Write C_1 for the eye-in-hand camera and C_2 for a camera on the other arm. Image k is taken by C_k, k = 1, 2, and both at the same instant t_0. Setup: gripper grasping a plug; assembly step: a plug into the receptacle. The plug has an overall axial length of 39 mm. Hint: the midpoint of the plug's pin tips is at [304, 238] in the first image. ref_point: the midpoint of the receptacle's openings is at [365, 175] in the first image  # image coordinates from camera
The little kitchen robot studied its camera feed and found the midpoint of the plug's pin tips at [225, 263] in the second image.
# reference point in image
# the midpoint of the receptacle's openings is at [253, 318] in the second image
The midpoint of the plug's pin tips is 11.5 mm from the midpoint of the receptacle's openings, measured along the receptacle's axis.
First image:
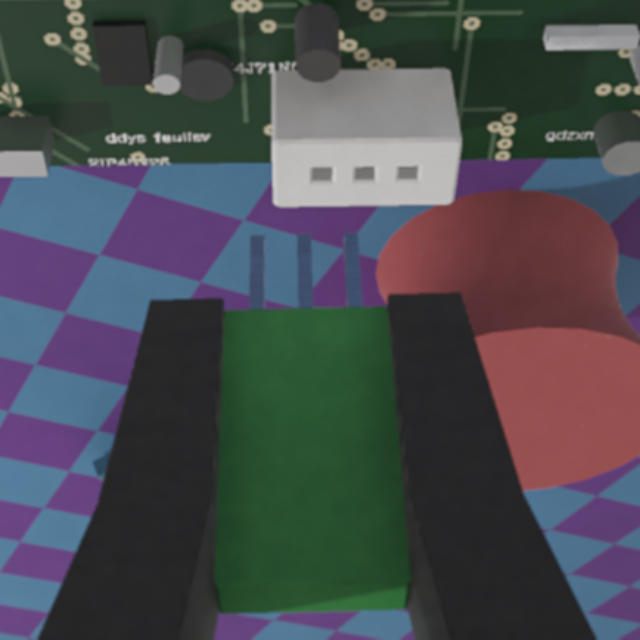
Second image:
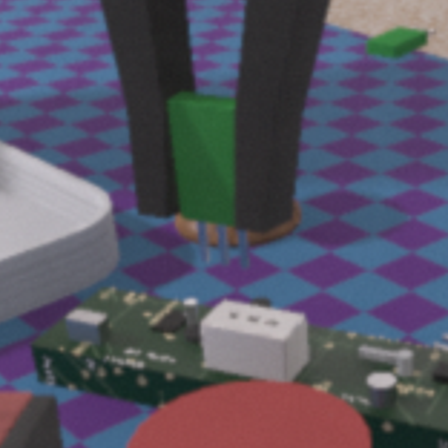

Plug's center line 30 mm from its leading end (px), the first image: [310, 501]
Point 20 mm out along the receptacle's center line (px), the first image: [376, 317]
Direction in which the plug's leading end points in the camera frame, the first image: [-0.02, -0.68, 0.73]
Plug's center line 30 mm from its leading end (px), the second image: [212, 138]
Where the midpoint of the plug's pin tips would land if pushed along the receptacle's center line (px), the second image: [230, 307]
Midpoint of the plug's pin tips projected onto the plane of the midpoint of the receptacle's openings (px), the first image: [302, 160]
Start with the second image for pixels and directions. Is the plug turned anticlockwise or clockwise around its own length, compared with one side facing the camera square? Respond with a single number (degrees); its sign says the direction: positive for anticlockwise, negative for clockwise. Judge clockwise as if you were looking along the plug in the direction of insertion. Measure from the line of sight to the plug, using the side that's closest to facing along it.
-30
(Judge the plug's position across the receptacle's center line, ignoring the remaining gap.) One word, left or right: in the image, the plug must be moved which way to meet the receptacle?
right
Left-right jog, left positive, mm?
-5.1 mm
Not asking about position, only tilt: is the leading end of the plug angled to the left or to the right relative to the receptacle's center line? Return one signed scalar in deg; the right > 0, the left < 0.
0
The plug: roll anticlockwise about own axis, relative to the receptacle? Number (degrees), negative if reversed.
1
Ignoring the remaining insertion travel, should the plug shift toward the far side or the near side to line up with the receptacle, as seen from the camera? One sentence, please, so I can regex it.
It should shift toward the near side.
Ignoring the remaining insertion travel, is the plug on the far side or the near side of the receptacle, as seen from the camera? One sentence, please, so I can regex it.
It is on the far side.
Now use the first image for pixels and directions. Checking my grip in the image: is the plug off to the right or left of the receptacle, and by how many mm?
Left, 7.3 mm
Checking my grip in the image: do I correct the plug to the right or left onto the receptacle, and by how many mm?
Right, 7.3 mm
